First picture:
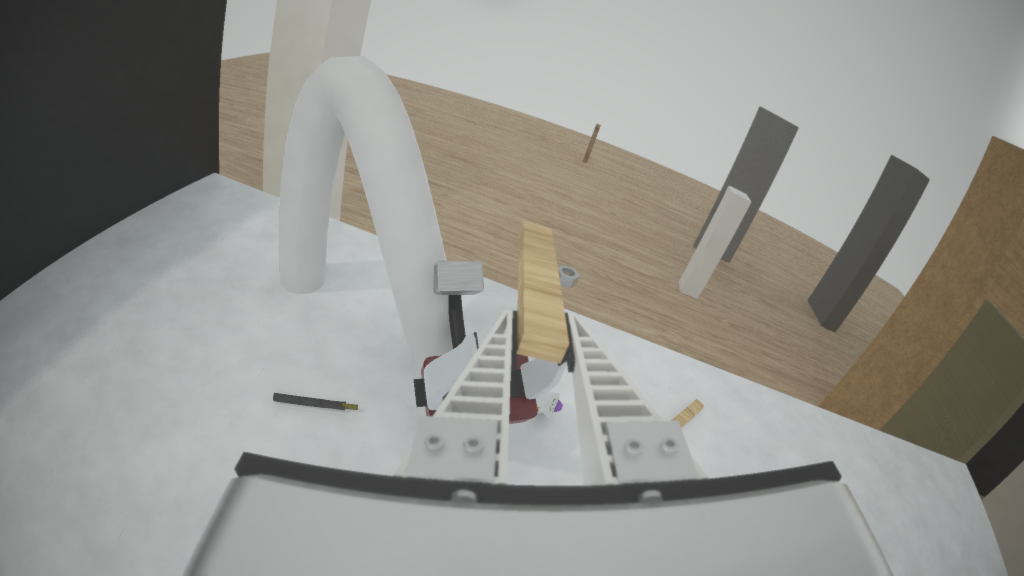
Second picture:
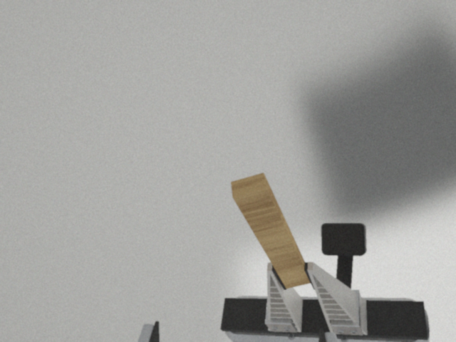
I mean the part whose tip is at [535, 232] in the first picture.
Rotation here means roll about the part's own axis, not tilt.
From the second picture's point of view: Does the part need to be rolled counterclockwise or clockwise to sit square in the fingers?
clockwise
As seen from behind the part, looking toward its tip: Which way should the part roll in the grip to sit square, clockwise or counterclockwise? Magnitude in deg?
13.7 degrees counterclockwise
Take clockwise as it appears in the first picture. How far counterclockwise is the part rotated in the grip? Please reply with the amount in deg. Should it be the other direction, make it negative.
-13.7
